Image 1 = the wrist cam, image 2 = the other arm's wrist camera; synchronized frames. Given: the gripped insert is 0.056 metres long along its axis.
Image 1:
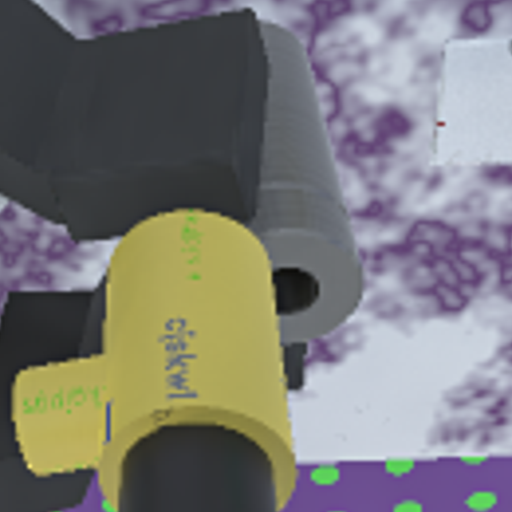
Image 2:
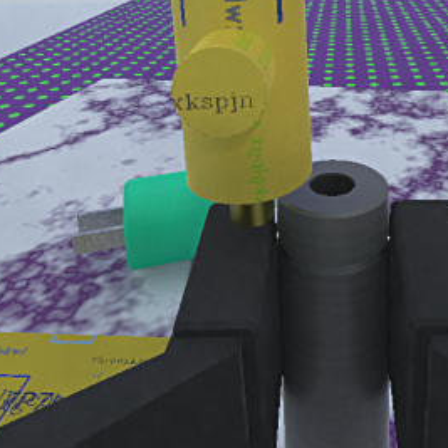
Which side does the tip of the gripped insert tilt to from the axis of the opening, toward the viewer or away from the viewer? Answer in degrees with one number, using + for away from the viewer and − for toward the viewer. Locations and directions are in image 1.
1

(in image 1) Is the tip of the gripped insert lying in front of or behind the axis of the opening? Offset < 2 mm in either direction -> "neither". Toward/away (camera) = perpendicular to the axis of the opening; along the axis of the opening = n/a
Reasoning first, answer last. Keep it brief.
Image 1: tip at x=187, y=236, opening at x=287, y=291
Image 2: tip at x=253, y=214, opening at x=332, y=183
Let g be the gap along the axis, d the offset away from image 1's camera, and s the offset to the right in image 1
s ≈ -8.4 mm
In image 1 it looks -6.1 mm out along the axis: 0.67 g + 0.74 d + 0.04 s = -6.1
In image 2 it looks -3.2 mm out along the axis: 0.88 g - 0.06 d + 0.47 s = -3.2
Solving: g = 0.3 mm, d = -8.1 mm
Answer: in front
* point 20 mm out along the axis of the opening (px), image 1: x=315, y=461
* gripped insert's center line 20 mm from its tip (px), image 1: x=193, y=399
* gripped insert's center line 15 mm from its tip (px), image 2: x=245, y=89
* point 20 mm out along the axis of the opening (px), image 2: x=329, y=29
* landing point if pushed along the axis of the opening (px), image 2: x=253, y=216
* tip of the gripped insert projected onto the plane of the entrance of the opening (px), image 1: x=187, y=234

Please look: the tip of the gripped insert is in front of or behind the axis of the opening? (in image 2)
in front

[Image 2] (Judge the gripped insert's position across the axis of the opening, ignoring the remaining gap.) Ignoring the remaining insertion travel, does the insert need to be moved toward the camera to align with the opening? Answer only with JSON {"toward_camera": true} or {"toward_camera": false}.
{"toward_camera": false}
